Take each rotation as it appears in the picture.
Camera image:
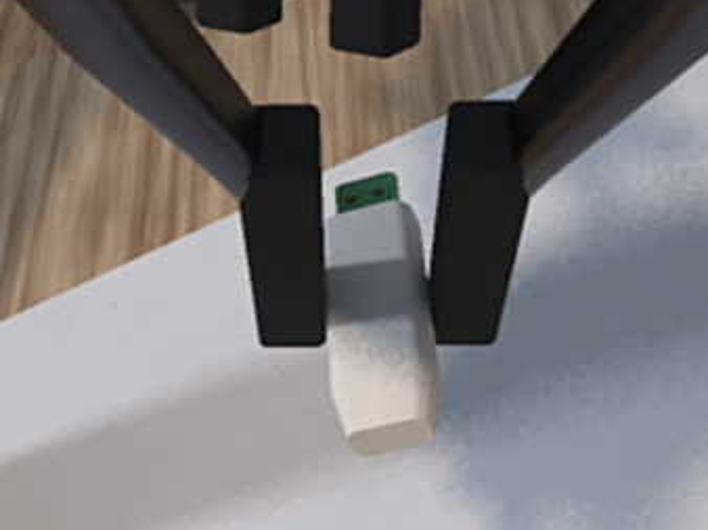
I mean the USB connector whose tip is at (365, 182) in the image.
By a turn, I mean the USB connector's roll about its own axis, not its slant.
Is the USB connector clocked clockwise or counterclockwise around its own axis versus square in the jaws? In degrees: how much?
18° counterclockwise

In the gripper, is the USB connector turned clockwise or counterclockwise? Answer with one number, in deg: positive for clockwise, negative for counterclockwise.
-18
